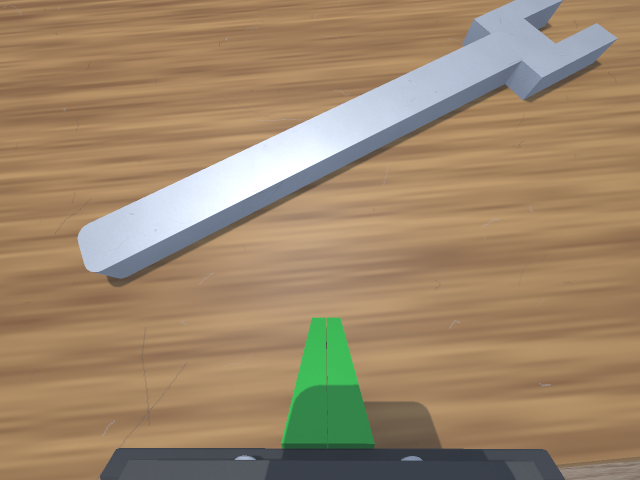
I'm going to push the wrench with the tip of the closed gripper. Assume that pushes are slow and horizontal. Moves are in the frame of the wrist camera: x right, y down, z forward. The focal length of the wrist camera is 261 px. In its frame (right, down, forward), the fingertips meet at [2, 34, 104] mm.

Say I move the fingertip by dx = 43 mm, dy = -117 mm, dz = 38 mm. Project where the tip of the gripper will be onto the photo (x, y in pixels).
[403, 88]

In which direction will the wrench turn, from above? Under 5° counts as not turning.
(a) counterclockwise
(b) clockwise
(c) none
c
